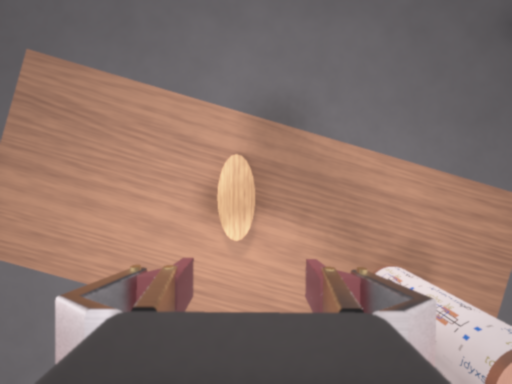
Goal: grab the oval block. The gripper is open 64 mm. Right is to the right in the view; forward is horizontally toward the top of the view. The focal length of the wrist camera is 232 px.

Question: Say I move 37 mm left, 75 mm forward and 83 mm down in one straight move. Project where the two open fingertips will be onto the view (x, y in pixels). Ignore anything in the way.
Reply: [175, 162] and [244, 163]

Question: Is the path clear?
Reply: Yes

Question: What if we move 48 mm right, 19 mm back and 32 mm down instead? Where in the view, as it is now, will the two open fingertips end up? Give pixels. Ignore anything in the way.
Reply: [273, 286] and [362, 287]

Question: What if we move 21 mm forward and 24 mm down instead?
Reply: [202, 233] and [297, 234]
